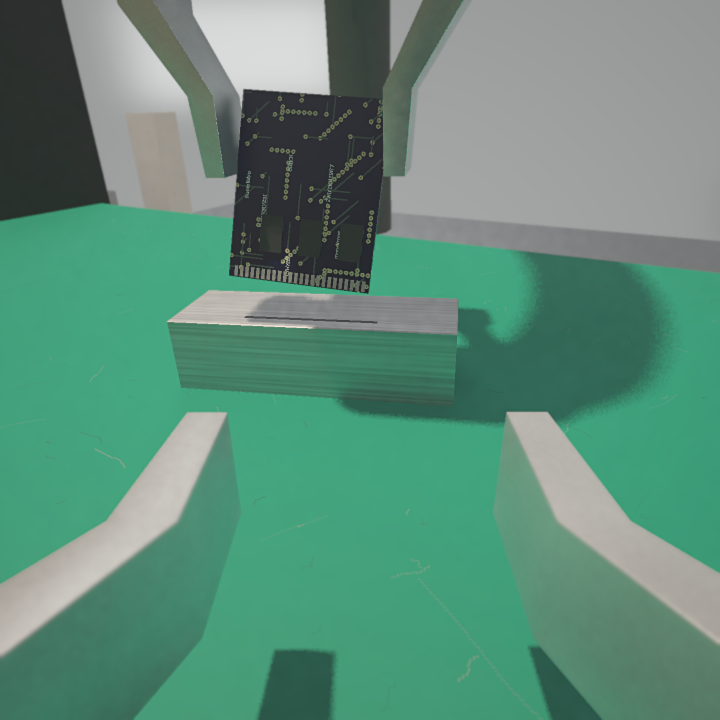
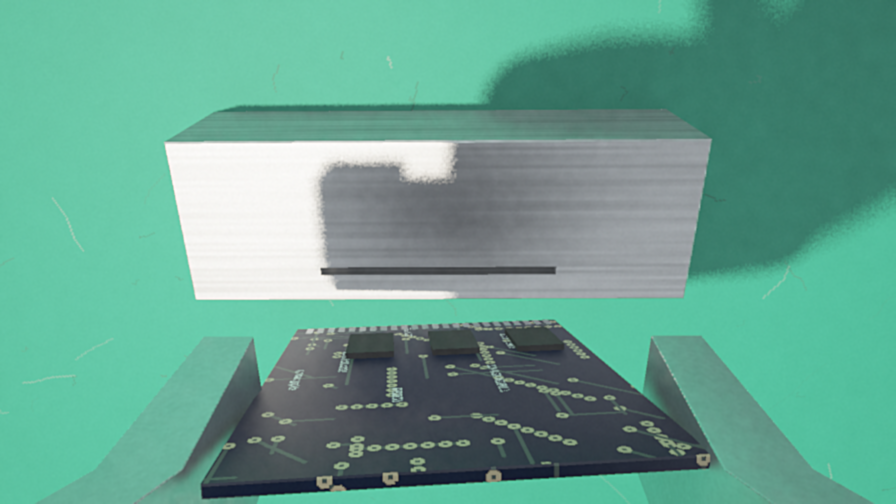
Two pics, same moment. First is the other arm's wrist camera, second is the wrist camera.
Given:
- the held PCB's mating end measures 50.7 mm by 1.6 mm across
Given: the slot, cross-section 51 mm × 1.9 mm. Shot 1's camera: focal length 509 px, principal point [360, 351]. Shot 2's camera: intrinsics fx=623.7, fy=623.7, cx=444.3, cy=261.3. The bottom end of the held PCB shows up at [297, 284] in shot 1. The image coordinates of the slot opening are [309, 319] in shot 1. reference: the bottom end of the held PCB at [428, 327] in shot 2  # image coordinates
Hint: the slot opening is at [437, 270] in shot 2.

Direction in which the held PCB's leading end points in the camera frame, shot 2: [-0.09, -0.13, 0.99]
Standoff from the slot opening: 15 mm
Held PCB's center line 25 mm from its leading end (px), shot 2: [437, 364]
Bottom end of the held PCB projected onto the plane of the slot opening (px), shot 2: [430, 291]

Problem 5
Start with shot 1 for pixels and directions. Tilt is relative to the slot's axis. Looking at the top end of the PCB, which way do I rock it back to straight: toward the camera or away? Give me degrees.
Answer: Toward the camera, 15°

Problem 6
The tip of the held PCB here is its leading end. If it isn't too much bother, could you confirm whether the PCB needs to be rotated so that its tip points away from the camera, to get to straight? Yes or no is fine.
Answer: Yes

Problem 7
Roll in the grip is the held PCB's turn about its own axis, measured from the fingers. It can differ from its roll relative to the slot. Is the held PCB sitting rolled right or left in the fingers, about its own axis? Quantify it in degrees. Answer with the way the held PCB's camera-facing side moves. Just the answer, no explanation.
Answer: 1 deg right
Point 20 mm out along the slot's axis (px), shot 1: [305, 267]

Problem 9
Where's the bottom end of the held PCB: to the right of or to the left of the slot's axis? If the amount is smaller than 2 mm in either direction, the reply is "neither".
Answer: Left

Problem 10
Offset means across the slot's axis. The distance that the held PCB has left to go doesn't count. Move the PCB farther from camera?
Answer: Yes

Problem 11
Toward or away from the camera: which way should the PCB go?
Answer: Away from the camera
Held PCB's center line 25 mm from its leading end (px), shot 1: [304, 211]
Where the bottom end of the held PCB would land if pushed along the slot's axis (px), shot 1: [301, 324]
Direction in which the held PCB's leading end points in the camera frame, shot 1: [-0.12, 0.98, 0.16]
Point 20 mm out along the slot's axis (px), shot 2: [436, 317]

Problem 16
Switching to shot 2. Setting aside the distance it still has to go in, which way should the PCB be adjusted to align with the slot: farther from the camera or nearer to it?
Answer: Nearer

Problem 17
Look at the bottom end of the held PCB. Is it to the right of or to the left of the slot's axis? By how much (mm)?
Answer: 1 mm left

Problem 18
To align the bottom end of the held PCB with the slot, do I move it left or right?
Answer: Right
